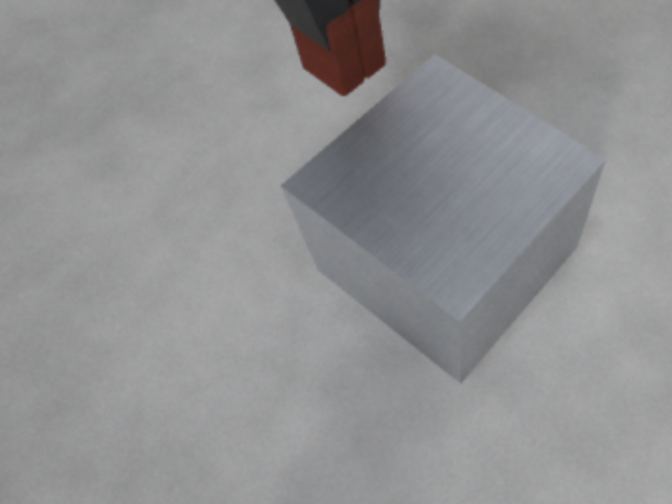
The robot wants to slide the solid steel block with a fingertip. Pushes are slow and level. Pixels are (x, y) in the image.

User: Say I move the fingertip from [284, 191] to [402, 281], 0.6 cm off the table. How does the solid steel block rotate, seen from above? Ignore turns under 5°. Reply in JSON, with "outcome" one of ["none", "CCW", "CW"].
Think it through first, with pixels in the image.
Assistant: In the image, it goes mostly right.
The center of mass is at [447, 220]. Projected to the push's height, it's at [449, 249].
The push's line passes below the center of mass.
Pushing right, below the center of mass, turns it counterclockwise.
Answer: {"outcome": "CCW"}
